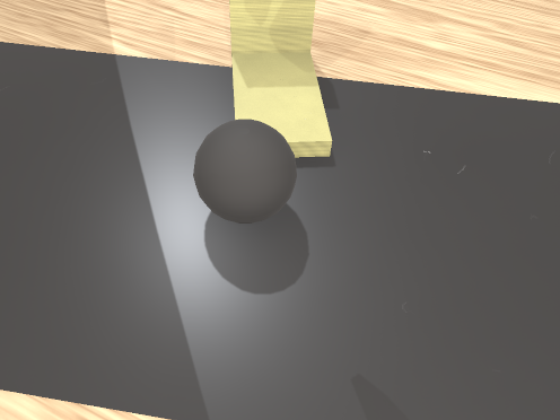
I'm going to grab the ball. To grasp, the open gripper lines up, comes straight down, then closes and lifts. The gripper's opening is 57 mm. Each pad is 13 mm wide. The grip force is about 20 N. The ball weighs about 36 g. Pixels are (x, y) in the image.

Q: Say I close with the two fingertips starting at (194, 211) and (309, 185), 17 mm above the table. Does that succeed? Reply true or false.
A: true
